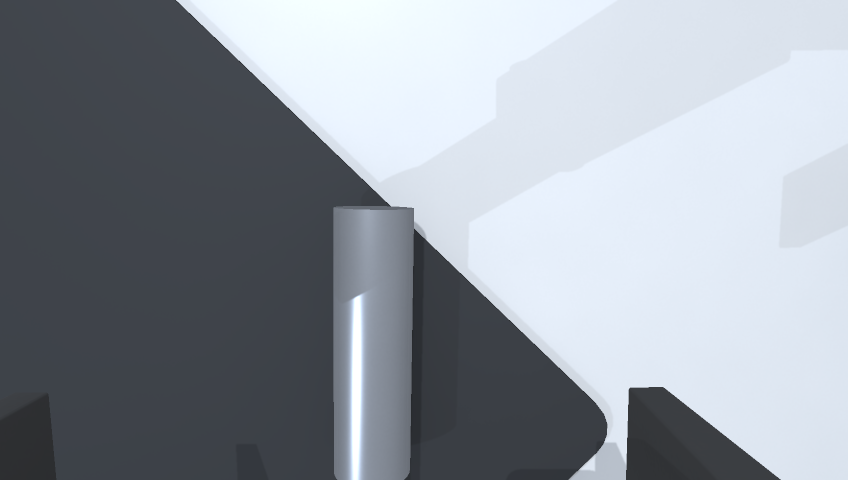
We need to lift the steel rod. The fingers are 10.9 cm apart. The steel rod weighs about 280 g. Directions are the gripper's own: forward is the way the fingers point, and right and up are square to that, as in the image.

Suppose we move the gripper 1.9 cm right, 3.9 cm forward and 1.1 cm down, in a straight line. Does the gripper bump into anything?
No.

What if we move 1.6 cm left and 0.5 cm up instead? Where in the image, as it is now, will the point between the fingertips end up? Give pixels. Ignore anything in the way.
(251, 420)

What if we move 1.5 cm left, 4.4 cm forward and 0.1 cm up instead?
(311, 364)

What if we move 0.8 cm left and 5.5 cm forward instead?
(343, 352)

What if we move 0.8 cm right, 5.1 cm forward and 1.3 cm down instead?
(396, 400)

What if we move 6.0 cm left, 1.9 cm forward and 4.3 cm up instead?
(71, 214)

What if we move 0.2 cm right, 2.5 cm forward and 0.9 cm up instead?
(363, 356)

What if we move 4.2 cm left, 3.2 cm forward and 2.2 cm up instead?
(186, 295)

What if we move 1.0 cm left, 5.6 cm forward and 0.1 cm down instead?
(336, 354)
